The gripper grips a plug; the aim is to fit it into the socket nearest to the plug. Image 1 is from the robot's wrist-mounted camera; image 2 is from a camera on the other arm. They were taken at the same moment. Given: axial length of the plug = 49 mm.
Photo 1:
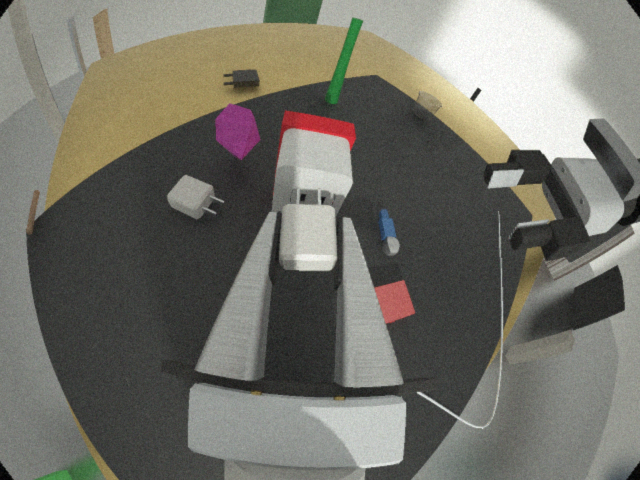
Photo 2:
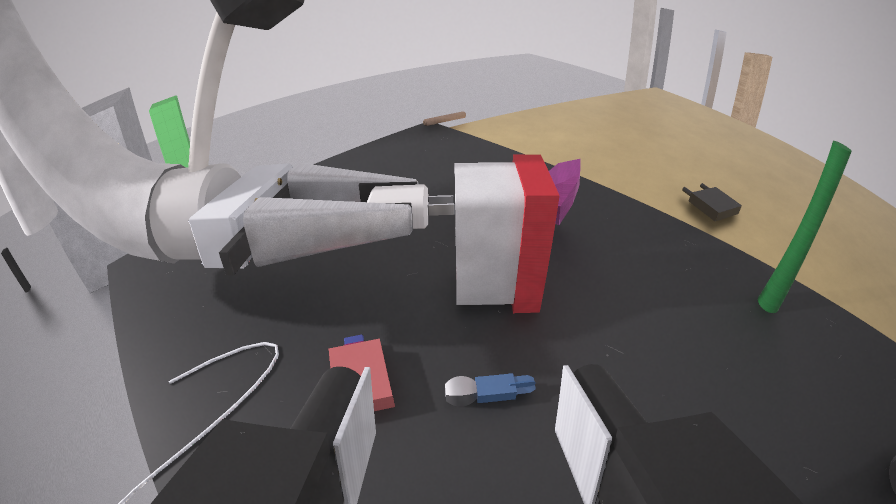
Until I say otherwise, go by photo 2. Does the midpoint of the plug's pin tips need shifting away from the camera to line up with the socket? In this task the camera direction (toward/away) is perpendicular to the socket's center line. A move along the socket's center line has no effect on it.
Yes
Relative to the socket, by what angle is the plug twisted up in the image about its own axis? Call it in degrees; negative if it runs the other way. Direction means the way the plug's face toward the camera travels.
+8
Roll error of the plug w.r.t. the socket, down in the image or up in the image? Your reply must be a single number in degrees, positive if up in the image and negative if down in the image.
+8
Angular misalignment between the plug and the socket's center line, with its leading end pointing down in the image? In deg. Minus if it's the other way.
-1
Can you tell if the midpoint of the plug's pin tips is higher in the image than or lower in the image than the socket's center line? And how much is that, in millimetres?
Higher, 9 mm
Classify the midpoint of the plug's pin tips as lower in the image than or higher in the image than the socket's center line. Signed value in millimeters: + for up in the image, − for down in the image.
+9
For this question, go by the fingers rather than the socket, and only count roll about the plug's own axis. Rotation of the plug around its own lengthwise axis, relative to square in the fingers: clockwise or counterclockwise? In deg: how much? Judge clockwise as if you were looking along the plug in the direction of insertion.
0°
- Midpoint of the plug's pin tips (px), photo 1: (308, 191)
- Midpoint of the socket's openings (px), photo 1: (312, 199)
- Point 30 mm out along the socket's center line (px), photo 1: (310, 239)
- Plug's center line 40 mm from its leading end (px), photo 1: (308, 249)
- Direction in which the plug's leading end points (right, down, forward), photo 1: [-0.01, -0.88, 0.47]
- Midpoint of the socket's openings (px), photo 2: (455, 219)
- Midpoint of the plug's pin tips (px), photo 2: (454, 204)
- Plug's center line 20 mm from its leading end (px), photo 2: (419, 205)
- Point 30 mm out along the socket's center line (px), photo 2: (404, 220)
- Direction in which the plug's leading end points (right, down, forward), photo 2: [1.00, -0.03, 0.01]
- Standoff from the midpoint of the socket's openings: 1 mm
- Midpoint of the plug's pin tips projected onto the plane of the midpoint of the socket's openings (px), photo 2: (455, 204)
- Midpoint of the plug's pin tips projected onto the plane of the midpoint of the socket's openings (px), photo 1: (308, 190)
